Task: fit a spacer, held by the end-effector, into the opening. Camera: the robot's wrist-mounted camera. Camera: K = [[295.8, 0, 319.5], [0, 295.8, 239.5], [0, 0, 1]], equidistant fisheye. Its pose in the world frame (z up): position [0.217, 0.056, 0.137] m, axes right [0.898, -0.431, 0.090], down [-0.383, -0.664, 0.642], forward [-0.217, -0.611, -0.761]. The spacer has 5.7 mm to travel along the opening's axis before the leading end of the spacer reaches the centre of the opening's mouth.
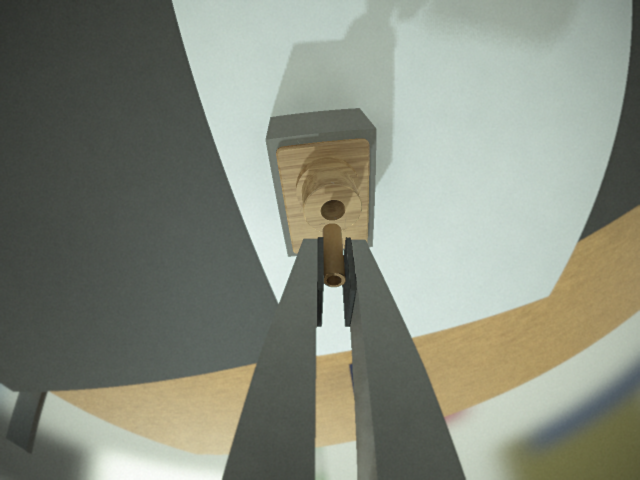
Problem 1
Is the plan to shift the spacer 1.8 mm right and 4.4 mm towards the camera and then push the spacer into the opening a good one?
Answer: Not yet. Tilt the spacer's rear end 5° right, pivoting on its leading end. Then make that move, and slide it straight in.
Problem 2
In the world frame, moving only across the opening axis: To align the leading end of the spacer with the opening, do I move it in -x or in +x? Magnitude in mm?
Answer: +x, 2.9 mm
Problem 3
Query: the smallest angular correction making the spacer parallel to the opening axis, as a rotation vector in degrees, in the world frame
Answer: [2, 5, 0]
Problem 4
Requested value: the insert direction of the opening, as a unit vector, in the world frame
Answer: [0.00, 0.00, -1.00]
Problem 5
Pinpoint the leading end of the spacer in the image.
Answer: (331, 230)
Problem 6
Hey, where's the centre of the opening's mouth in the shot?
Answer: (333, 210)
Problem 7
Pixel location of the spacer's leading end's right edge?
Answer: (341, 229)
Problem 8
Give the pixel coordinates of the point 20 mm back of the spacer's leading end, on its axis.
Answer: (333, 273)
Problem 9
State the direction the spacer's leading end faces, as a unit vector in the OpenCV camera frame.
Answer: [0.00, -0.65, 0.76]
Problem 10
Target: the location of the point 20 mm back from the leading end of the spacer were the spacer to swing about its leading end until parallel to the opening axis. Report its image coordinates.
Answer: (340, 272)
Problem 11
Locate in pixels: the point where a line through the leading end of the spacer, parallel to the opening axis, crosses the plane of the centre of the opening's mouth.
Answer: (330, 221)
